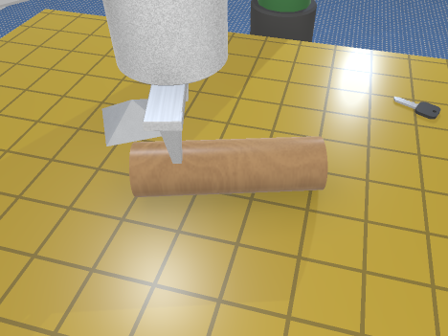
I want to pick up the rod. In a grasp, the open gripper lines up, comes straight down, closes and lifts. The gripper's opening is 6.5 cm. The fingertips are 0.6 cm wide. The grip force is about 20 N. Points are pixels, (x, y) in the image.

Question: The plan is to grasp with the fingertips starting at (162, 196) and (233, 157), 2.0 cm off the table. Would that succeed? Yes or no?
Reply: No
